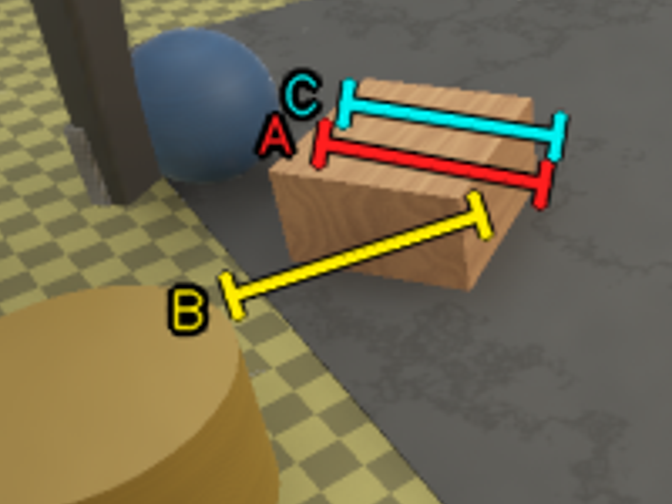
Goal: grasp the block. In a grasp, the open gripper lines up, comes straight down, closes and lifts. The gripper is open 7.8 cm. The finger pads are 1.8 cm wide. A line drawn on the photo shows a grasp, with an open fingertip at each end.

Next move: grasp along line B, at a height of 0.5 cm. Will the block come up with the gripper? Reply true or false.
false
